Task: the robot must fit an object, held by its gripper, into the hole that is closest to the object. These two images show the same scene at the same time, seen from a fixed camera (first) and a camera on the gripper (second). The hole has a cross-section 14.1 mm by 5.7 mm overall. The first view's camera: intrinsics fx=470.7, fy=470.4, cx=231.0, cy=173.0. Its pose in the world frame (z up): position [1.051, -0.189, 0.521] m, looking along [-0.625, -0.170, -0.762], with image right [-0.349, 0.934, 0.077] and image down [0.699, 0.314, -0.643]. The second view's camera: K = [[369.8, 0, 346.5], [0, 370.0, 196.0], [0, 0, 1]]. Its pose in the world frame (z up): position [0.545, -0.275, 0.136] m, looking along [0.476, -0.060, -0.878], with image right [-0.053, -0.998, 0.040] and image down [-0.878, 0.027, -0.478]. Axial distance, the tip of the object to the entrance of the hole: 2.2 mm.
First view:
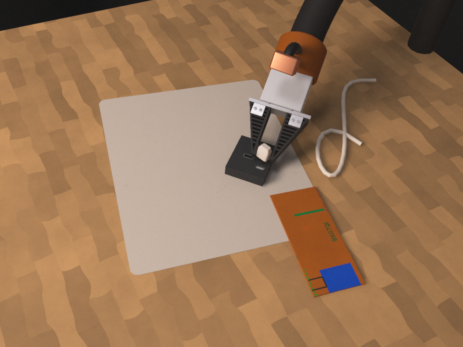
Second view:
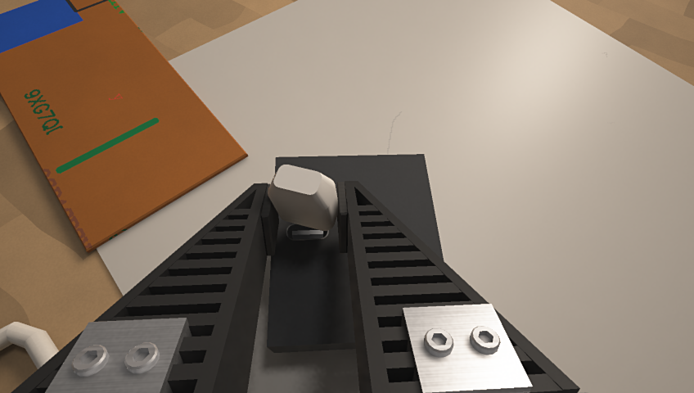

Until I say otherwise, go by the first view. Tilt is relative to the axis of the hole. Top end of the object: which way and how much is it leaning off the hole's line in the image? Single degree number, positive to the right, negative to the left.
6°
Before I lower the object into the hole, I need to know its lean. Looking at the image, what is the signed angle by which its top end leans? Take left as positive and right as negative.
-6°
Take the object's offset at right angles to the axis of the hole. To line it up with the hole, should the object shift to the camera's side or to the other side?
the other side
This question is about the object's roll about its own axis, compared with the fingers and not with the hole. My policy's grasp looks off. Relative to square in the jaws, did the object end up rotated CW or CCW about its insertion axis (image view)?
CW
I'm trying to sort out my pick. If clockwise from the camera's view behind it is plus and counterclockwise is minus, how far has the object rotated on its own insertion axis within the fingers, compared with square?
19°
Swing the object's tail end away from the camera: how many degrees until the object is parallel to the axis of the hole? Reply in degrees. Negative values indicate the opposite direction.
-1
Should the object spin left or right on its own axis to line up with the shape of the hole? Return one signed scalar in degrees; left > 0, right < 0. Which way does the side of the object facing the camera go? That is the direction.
-19
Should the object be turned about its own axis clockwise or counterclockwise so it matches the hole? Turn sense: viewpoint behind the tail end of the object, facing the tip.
counterclockwise
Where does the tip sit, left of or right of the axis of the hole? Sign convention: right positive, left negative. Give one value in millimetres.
-2.5
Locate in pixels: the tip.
(261, 160)
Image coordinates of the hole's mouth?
(262, 161)
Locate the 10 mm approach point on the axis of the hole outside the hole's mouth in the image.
(263, 156)
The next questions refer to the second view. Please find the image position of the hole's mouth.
(307, 231)
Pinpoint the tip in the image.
(313, 221)
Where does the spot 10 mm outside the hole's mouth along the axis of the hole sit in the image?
(305, 219)
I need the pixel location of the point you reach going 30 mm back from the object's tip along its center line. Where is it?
(298, 179)
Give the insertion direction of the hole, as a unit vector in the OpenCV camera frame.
[-0.04, 0.48, 0.88]
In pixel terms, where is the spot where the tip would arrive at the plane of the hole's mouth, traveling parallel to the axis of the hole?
(313, 224)
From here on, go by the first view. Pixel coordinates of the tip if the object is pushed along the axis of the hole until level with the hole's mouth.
(260, 161)
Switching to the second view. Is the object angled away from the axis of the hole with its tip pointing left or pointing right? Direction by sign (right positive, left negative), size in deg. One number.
6
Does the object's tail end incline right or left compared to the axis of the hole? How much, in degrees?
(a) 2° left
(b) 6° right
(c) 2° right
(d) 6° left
d
